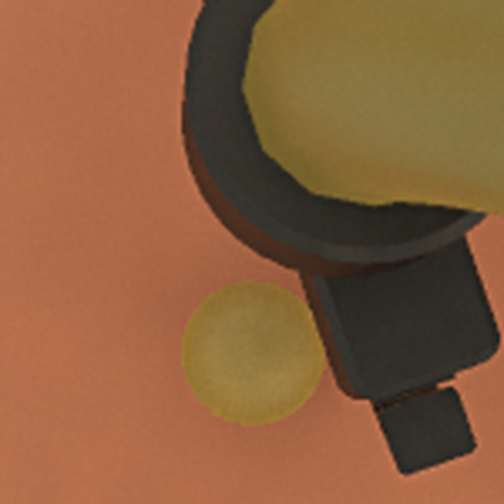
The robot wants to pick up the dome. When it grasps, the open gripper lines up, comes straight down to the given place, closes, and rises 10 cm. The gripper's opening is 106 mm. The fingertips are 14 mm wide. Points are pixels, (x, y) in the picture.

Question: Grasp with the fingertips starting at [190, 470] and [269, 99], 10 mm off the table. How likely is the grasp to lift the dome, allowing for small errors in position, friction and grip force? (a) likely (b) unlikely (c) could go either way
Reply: c
